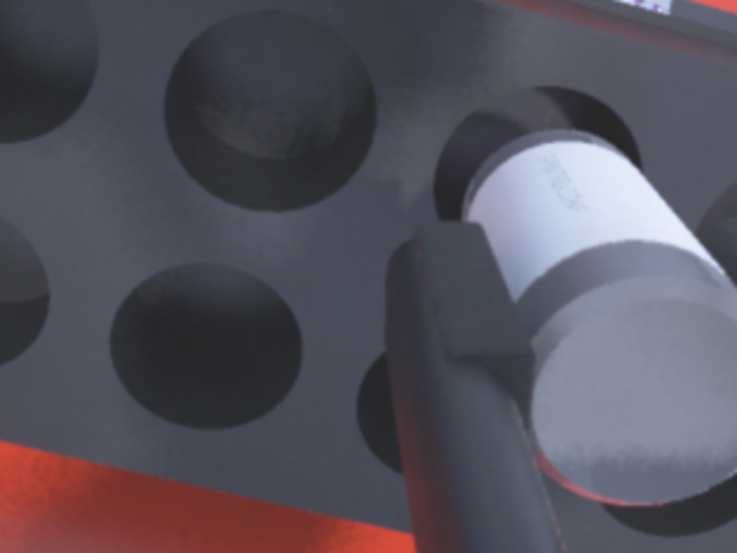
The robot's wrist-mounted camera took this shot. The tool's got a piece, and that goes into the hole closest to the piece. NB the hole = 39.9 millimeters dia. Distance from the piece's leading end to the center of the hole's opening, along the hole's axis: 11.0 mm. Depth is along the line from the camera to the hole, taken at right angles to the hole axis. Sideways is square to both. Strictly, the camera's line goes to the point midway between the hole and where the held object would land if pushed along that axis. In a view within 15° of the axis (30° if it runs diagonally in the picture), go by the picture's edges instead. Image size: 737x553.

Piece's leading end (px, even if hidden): (550, 211)
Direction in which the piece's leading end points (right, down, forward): [0.04, -0.31, 0.95]
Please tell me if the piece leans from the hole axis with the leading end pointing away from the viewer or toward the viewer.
Away
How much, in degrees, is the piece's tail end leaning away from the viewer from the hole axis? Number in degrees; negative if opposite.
-2
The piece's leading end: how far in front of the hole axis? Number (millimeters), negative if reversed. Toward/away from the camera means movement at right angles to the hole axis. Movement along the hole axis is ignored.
0
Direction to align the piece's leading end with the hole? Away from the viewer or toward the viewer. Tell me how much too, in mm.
0 mm
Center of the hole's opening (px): (537, 185)
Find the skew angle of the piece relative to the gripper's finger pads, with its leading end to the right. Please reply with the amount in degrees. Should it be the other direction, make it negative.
3
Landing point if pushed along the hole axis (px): (537, 187)
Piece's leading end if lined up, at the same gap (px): (550, 209)
